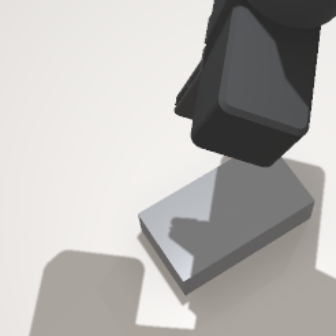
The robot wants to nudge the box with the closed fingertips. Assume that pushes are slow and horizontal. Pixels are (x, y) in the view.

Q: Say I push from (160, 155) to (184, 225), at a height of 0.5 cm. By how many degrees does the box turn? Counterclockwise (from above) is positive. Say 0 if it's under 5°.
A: 24
